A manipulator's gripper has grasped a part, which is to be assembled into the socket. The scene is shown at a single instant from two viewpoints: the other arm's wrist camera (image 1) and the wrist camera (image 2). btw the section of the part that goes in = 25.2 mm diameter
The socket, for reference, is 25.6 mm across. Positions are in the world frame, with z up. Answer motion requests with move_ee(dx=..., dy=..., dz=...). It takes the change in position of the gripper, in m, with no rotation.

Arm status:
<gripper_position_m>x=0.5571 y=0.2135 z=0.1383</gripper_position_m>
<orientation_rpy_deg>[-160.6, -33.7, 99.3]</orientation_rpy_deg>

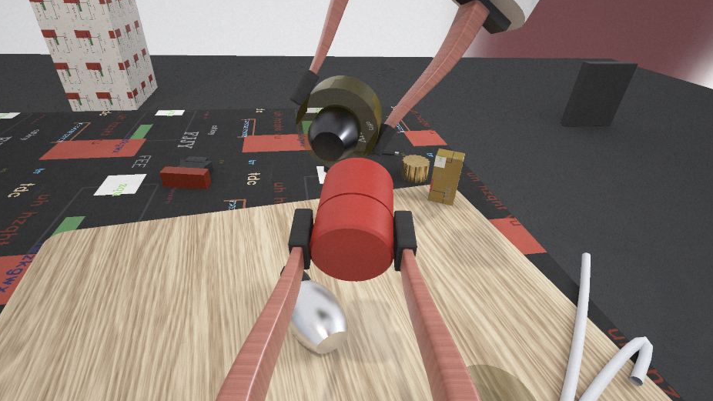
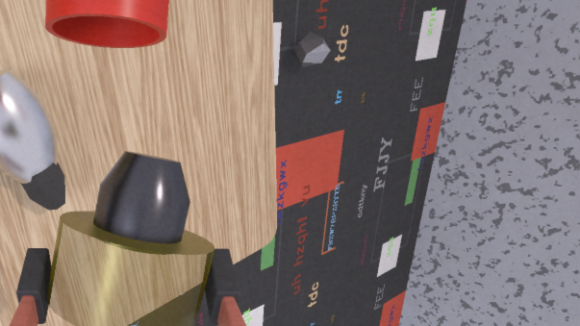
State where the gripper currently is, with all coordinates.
x=0.5571 y=0.2135 z=0.1383
